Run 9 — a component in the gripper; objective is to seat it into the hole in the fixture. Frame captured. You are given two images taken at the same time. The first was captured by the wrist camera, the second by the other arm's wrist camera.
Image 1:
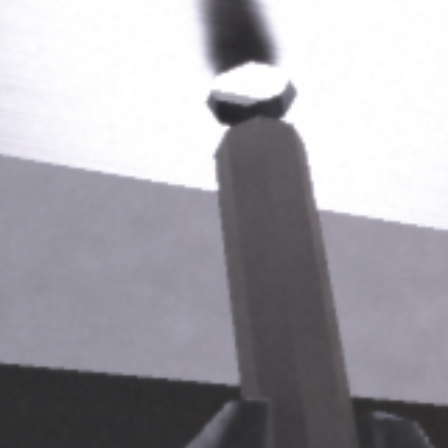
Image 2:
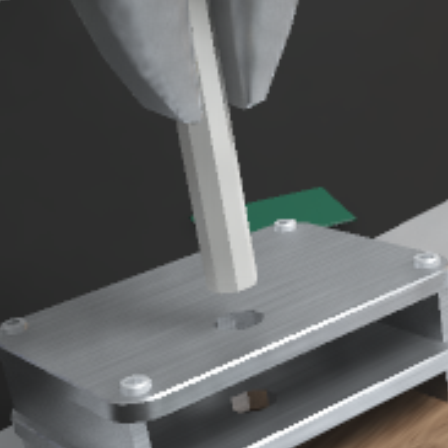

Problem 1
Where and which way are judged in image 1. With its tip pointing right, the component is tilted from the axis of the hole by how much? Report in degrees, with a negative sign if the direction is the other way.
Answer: 0

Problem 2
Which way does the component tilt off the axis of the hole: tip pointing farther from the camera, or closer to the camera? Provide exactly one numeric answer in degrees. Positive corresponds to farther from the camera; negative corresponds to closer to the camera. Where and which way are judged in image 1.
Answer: 0
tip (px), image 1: (259, 148)
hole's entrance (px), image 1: (251, 98)
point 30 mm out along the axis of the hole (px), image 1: (285, 332)
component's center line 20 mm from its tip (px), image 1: (282, 307)
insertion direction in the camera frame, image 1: [-0.03, -0.82, 0.57]
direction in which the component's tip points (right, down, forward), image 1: [-0.03, -0.82, 0.57]
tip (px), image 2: (232, 284)
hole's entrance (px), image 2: (238, 320)
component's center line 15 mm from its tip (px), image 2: (218, 205)
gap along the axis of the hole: 7 mm
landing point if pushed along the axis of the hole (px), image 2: (239, 320)
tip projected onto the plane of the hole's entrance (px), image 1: (252, 98)
